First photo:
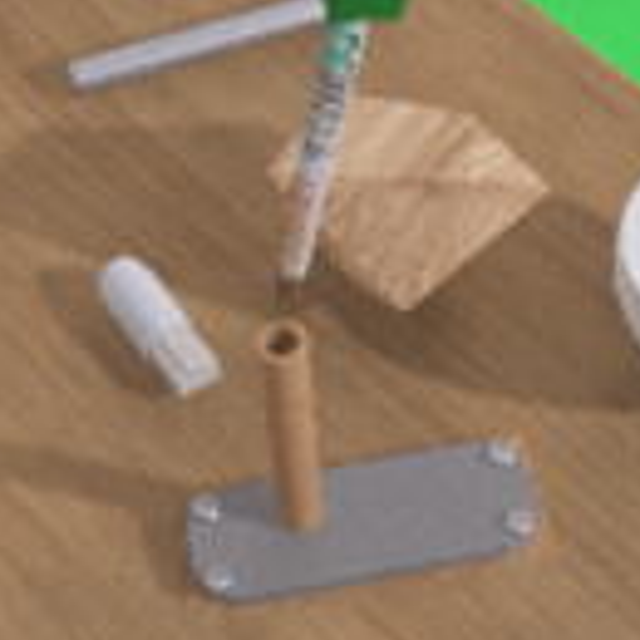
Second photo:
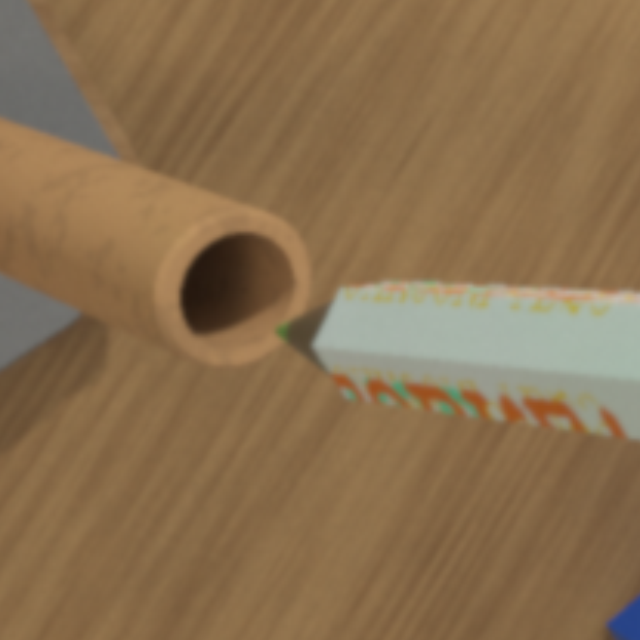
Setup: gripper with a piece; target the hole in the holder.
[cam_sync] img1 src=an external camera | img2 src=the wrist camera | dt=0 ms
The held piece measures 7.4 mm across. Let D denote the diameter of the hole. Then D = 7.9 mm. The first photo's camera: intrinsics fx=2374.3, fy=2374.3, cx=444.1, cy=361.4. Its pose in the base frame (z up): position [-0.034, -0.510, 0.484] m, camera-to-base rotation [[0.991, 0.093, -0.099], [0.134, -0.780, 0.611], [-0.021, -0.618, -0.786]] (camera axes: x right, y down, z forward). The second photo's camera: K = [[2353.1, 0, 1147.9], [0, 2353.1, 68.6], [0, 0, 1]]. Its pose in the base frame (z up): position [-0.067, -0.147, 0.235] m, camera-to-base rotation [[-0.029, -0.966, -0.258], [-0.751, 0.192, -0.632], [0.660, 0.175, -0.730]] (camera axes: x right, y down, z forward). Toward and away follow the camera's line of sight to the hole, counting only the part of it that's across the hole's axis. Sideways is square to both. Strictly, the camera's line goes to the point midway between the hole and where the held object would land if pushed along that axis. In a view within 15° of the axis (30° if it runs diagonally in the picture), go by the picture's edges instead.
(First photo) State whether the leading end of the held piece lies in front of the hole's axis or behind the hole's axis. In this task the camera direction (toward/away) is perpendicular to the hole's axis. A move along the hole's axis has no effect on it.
behind
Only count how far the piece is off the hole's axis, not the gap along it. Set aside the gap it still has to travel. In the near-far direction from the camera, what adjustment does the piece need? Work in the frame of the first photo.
Move it nearer the camera.
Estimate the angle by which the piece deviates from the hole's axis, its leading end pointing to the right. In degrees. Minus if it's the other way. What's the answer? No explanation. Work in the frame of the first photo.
-11
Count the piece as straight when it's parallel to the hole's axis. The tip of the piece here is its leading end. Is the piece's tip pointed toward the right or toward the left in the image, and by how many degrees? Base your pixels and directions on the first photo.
Toward the left, 11°
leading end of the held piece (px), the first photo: (281, 305)
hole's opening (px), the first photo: (281, 341)
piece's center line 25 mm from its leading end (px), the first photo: (297, 234)
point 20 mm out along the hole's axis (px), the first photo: (276, 288)
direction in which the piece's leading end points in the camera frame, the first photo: [-0.19, 0.56, 0.81]
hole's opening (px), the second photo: (238, 290)
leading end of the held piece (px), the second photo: (281, 330)
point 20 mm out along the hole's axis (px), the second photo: (391, 353)
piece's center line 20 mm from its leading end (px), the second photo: (419, 343)
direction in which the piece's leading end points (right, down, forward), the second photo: [-0.66, 0.05, 0.75]
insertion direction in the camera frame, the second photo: [-0.72, -0.13, 0.68]
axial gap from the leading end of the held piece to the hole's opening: 10.6 mm
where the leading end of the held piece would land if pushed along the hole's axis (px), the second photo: (204, 298)
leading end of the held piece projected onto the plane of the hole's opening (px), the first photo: (283, 332)
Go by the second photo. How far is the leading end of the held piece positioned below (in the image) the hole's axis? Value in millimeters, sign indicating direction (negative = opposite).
1.3
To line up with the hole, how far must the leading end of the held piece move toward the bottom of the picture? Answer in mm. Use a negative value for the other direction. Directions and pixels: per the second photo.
-1.3
